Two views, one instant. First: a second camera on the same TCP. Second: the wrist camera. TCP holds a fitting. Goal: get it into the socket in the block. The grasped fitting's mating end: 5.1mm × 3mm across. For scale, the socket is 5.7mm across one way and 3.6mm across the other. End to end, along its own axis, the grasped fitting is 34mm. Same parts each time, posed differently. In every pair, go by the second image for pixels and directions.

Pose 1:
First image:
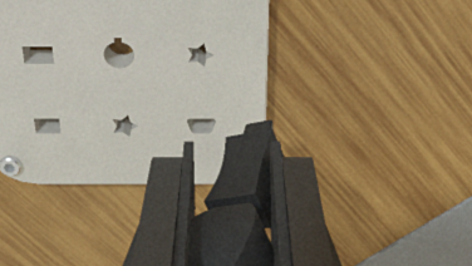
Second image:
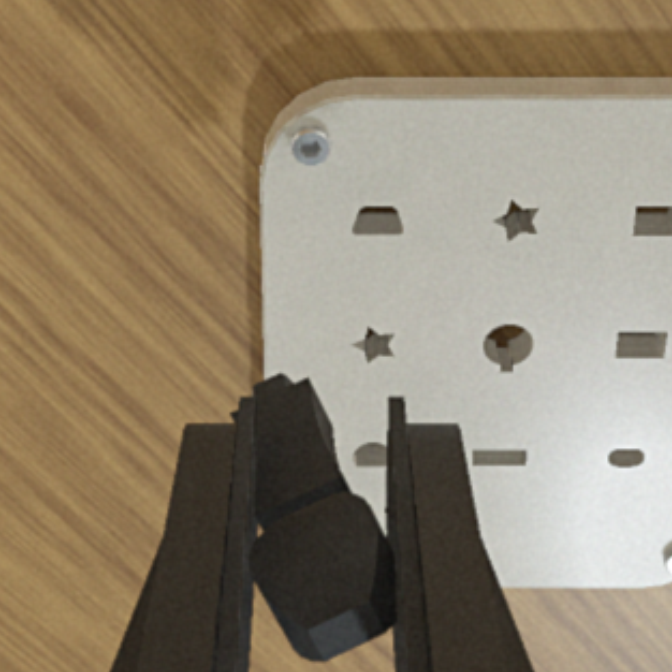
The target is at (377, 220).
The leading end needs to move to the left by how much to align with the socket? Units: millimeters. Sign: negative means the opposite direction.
-11.2
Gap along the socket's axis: 15.3 mm

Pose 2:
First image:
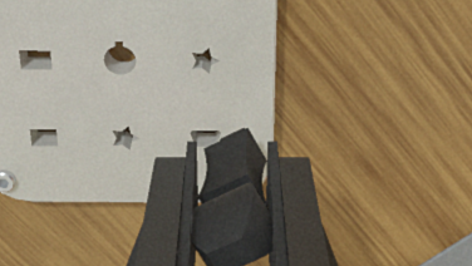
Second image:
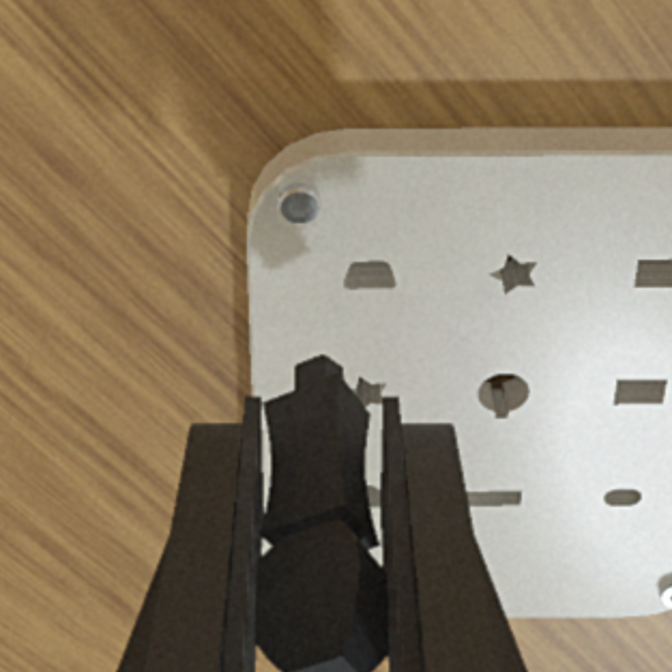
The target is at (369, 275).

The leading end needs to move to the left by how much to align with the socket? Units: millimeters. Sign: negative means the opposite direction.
-5.9
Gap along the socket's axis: 8.3 mm

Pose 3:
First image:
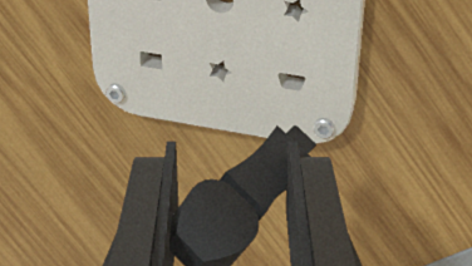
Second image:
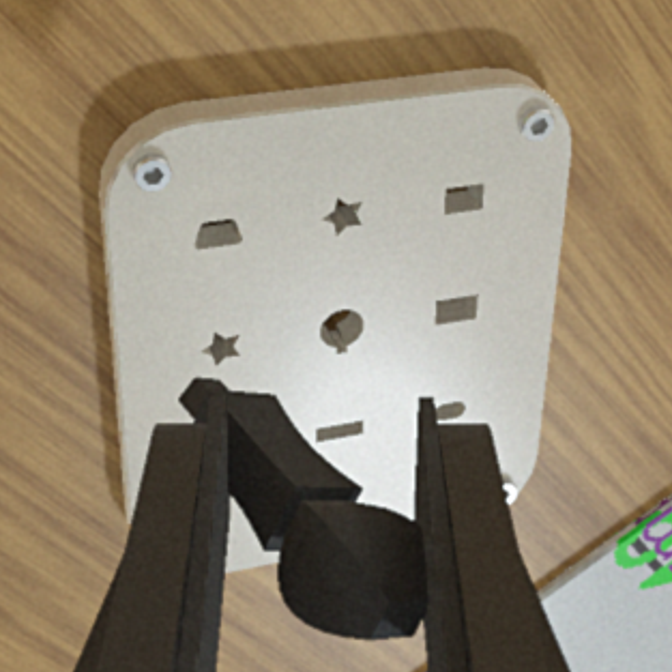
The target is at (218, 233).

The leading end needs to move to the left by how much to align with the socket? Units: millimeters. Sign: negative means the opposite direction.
-7.2
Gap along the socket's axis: 23.1 mm
